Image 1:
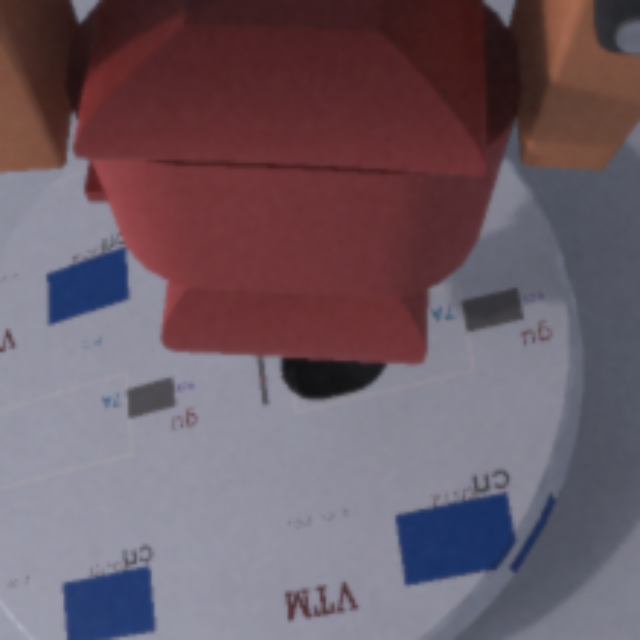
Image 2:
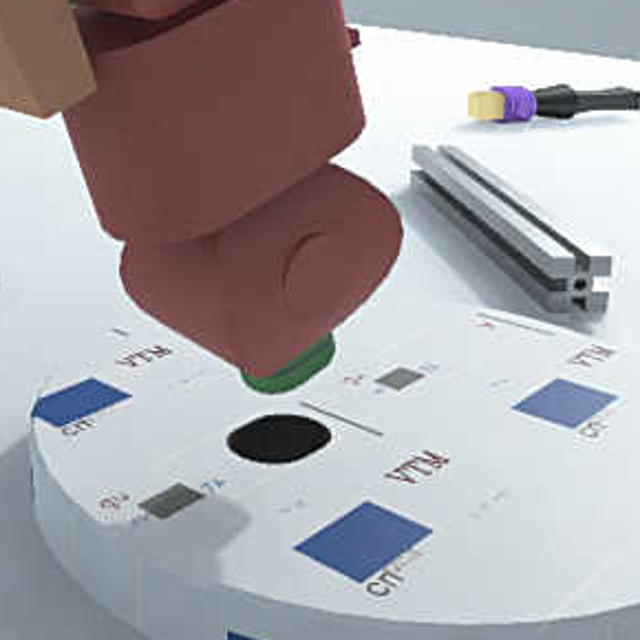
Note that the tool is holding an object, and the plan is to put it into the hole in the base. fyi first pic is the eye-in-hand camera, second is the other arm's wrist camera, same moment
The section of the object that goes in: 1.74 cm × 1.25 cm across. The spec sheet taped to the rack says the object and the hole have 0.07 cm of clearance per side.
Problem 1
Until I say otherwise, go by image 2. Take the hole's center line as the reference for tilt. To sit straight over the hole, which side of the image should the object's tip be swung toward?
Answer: Left

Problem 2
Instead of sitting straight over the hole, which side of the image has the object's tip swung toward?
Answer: Right

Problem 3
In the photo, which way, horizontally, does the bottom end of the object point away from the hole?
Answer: Right

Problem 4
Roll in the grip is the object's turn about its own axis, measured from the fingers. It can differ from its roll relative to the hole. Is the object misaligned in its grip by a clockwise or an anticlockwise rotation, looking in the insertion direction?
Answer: Clockwise

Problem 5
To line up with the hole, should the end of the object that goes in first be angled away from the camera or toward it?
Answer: toward

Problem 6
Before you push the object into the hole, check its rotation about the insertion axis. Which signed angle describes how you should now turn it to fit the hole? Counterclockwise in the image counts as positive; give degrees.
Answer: +11°

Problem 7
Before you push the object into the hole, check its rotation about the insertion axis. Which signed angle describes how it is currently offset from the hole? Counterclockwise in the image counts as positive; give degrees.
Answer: -11°

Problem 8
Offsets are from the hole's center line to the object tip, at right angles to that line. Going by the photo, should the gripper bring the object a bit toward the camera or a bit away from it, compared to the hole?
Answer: A bit away from the camera, 1 mm.

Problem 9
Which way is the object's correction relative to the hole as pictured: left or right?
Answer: Left

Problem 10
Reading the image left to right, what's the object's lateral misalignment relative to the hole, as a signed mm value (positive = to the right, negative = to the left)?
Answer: +1 mm
